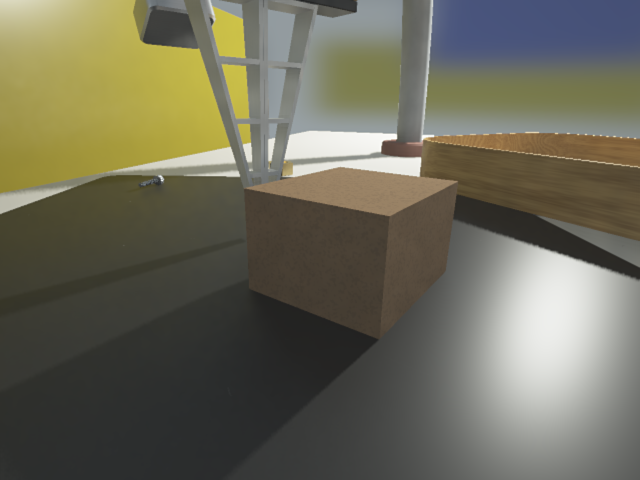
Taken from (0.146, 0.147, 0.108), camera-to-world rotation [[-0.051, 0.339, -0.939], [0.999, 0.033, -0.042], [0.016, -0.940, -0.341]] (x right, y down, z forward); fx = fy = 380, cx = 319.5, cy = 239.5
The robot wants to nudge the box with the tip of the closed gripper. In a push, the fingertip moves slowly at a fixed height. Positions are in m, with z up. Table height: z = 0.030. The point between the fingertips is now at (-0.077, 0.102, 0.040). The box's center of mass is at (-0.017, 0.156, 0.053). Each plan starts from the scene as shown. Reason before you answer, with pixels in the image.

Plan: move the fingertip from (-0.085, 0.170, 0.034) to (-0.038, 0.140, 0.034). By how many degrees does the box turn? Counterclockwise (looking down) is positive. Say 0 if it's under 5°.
Center of mass: (355, 234)
Path: (372, 226) to (321, 253)
Looking along the push, its line passes 0.025 m right of the center of mass.
Pushing on the right turns it counterclockwise.
Answer: 32

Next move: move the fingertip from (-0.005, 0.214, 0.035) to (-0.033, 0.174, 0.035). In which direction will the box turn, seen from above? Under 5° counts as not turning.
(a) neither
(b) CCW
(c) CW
Center of mass: (355, 234)
Path: (490, 285) to (388, 257)
Looking along the push, its line passes 0.023 m right of the center of mass.
Pushing on the right turns it counterclockwise.
Answer: b
